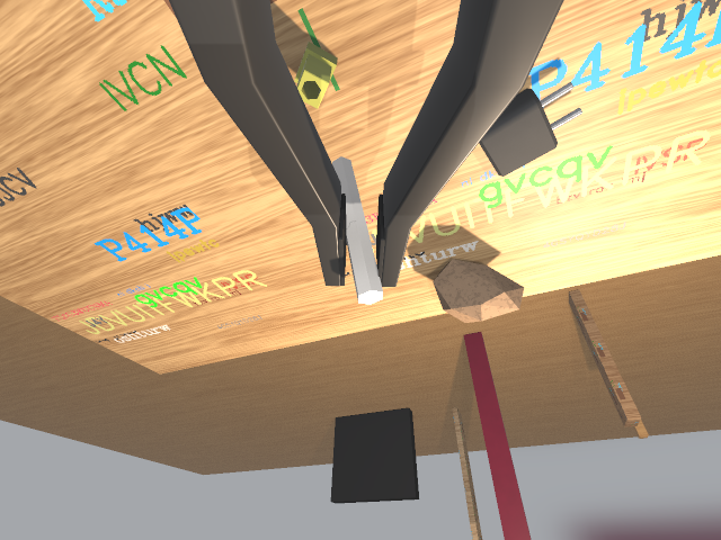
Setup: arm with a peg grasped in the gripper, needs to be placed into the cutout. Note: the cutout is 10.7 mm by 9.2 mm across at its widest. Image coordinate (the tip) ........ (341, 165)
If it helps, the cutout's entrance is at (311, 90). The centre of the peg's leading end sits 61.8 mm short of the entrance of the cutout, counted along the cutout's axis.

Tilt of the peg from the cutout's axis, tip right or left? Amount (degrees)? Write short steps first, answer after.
Tip at (341, 165)
50 mm back along its center line: (361, 257)
If it were straight, that would be at (334, 250)
The difference has a component of 28.9 px right
At about 2.92 px/mm, that's 28.9 / 2.92 = 9.9 mm
Its tail end leans asin(9.9 / 50) = 11° that way, so its tip points left
Answer: 11° left
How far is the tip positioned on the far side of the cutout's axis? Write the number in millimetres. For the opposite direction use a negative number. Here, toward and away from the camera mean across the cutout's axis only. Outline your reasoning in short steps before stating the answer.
Tip at (341, 165), cutout at (311, 90)
Gap along the axis ≈ 61.8 mm
Pushed straight in, it lands at (346, 100)
Its miss has a component of 1.2 px farther from the camera
Scale that way ≈ 1.89 px/mm
Offset = 1.2 / 1.89 = 0.6 mm
Answer: +0.6
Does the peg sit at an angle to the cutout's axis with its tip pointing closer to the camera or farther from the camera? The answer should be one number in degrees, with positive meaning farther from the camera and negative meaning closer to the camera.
-3
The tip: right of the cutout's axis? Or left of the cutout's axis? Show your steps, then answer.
Tip at (341, 165), cutout at (311, 90)
Gap along the axis ≈ 61.8 mm
Pushed straight in, it lands at (346, 100)
Its miss has a component of 37.0 px right
Scale that way ≈ 1.9 px/mm
Offset = 37.0 / 1.9 = 19.5 mm
Answer: right
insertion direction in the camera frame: [0.01, -0.76, 0.65]
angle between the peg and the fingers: 95°
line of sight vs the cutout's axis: 24°
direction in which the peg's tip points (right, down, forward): [-0.17, -0.81, 0.57]
